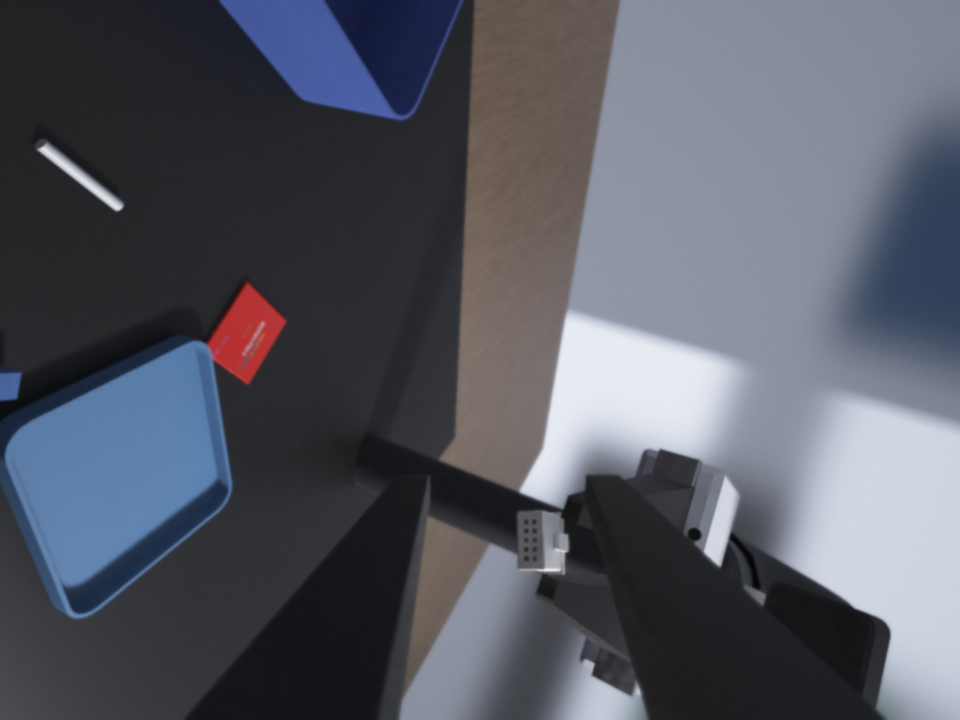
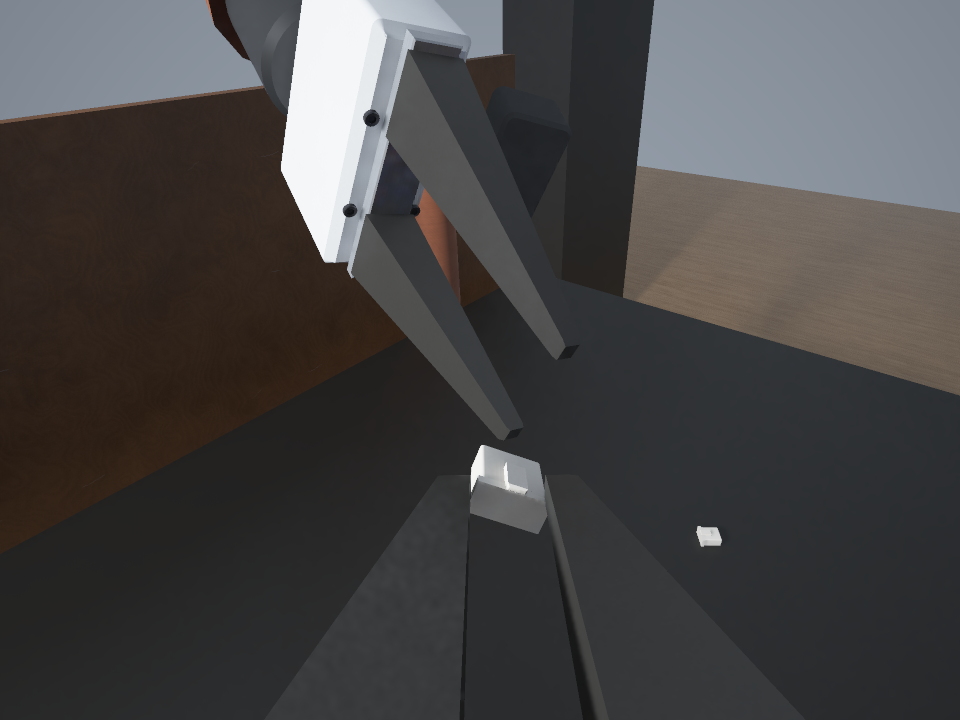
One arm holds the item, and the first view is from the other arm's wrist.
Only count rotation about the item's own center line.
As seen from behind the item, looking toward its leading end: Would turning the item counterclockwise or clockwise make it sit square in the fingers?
Counterclockwise

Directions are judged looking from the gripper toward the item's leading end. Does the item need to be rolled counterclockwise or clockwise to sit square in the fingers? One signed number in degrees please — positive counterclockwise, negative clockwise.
+21
